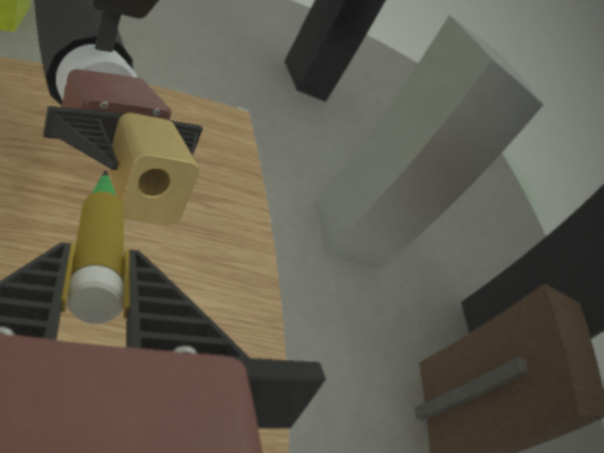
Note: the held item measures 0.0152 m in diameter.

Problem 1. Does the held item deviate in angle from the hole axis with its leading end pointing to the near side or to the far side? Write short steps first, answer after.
Leading end at (105, 171)
50 mm back along its center line: (100, 233)
If it were straight, that would be at (122, 247)
The difference has a component of 17.7 px to the near side
At about 2.3 px/mm, that's 17.7 / 2.3 = 7.7 mm
Its tail end leans asin(7.7 / 50) = 9° that way, so its leading end points to the far side
=> Far side
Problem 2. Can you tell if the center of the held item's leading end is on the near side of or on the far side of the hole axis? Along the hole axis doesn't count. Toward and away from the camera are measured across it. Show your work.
Leading end at (105, 171), hole at (154, 183)
Gap along the axis ≈ 11.4 mm
Pushed straight in, it lands at (102, 158)
Its miss has a component of 38.5 px to the near side
Scale that way ≈ 1.82 px/mm
Offset = 38.5 / 1.82 = 21.2 mm
=> Near side
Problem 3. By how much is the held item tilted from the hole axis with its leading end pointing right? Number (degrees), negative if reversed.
6
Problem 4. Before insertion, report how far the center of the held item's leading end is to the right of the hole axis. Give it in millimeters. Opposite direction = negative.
-19.5
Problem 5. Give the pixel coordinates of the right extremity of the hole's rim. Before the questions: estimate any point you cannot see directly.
(170, 178)
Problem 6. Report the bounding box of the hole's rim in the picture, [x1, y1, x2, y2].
[138, 169, 170, 196]
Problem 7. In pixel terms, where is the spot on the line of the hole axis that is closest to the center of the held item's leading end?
(159, 196)
